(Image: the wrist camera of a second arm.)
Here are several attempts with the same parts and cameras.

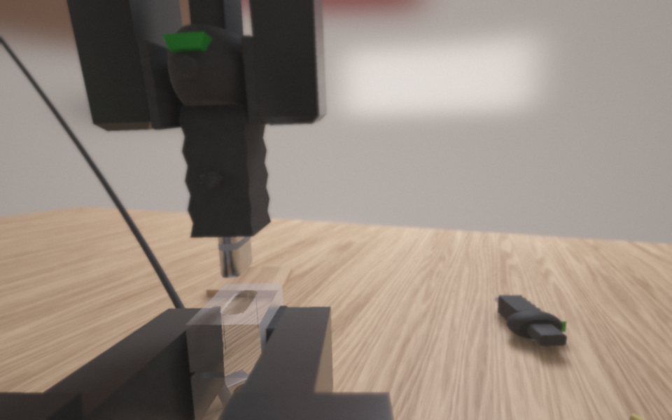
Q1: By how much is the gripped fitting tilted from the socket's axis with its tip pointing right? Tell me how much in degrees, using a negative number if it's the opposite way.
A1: 0
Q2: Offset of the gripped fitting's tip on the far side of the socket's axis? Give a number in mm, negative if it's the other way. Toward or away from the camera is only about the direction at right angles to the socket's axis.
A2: 0
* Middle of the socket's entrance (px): (240, 301)

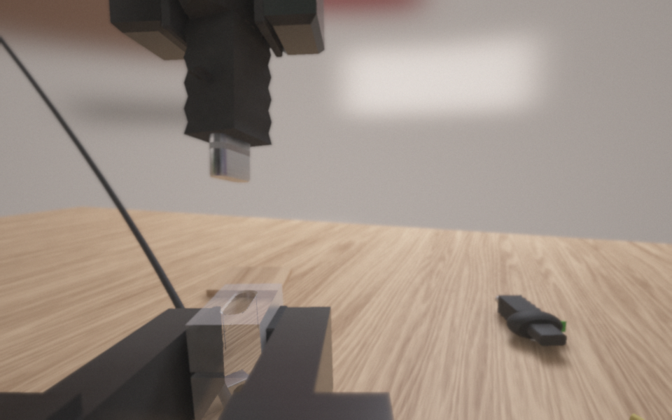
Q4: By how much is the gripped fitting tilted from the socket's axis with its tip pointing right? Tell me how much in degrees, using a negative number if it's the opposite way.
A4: -4
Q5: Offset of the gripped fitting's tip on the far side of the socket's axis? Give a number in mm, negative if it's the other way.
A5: 6
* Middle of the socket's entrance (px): (240, 301)

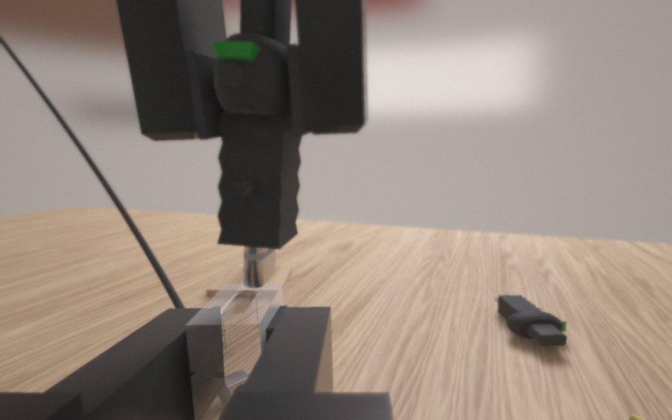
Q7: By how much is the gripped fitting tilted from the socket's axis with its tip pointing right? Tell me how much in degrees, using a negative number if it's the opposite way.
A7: -5
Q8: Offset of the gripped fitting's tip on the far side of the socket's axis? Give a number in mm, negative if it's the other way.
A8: -3
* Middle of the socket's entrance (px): (240, 301)

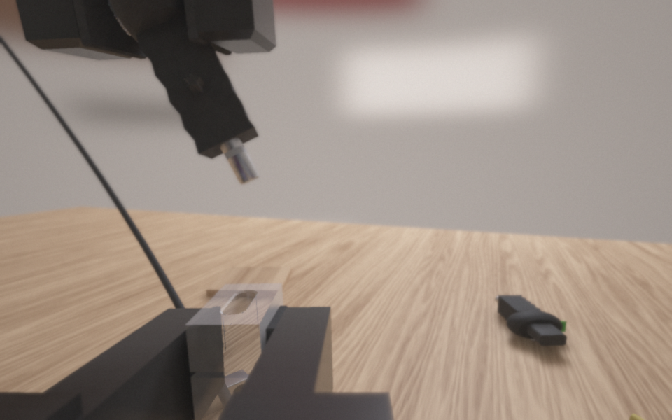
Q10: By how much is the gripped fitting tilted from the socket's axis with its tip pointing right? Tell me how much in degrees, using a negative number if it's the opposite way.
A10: 24
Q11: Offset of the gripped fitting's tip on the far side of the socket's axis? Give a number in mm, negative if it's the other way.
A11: 5
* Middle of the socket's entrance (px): (240, 301)

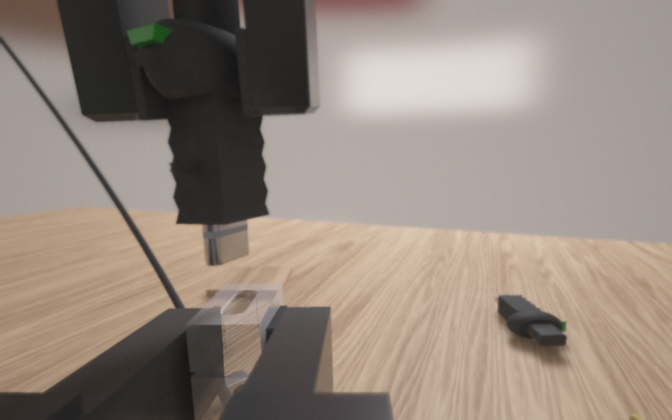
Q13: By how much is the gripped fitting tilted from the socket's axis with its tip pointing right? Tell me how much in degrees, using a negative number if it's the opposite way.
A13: 0
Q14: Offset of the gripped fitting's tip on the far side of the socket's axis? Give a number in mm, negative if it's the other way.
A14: 2
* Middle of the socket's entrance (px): (240, 301)

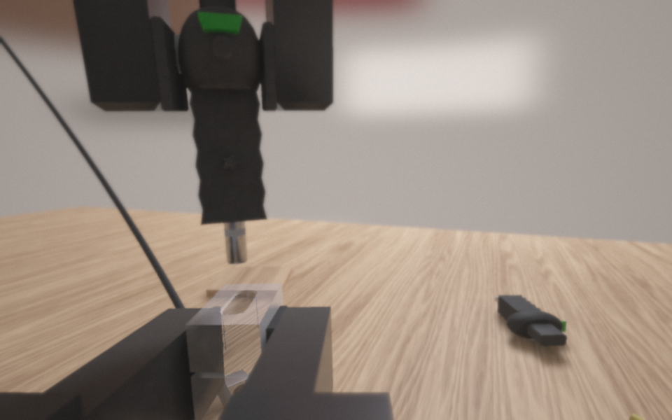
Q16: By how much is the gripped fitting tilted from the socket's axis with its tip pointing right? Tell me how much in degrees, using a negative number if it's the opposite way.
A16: 0
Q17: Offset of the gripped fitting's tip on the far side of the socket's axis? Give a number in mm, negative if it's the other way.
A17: 0
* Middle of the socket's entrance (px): (240, 301)
